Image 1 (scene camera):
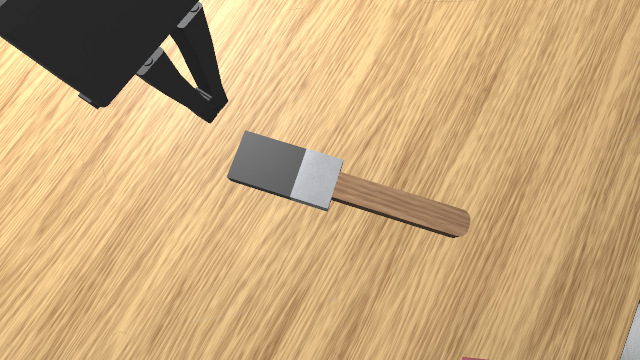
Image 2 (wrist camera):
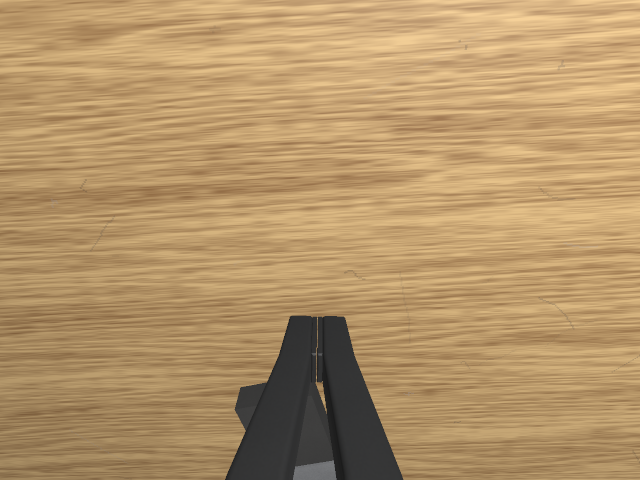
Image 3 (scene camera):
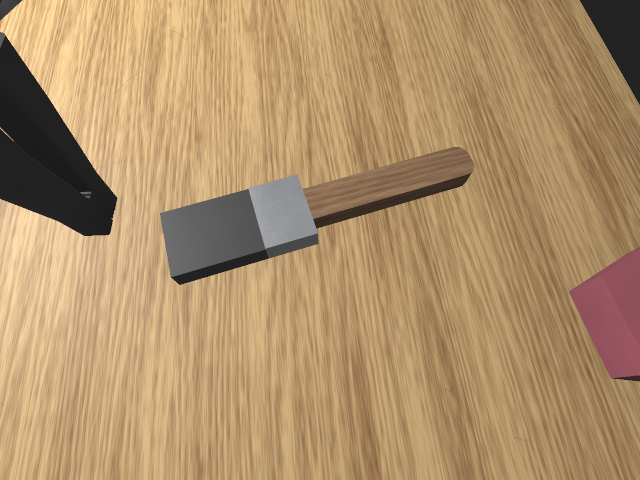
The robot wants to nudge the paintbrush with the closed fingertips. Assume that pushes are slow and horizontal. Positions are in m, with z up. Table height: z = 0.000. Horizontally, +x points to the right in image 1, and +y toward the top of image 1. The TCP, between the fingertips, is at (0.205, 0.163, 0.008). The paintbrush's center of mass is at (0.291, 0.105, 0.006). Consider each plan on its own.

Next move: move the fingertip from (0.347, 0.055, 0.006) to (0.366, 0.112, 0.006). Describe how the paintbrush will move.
It slides, and turns counterclockwise by about 25° (seen from above).

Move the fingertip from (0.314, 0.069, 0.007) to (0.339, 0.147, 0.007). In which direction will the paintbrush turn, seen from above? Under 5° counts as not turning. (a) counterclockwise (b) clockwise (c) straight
a

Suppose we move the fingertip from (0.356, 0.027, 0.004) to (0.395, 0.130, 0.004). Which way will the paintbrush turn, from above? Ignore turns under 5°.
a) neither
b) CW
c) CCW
c

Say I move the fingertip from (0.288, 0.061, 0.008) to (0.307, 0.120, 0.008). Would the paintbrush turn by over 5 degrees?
Yes.

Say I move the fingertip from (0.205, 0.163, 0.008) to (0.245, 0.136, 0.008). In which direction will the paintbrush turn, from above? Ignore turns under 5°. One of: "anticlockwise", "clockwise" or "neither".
neither

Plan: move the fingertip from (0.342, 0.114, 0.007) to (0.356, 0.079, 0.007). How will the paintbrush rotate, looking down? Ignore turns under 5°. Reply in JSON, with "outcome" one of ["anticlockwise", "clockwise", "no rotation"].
{"outcome": "clockwise"}

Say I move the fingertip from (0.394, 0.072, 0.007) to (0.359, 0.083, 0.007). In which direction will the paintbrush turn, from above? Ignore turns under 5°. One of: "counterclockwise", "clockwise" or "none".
none

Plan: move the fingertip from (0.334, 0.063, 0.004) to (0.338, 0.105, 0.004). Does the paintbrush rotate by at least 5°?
Yes.

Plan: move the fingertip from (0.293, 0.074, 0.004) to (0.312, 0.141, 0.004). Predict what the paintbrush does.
It slides, and turns counterclockwise by about 40° (seen from above).
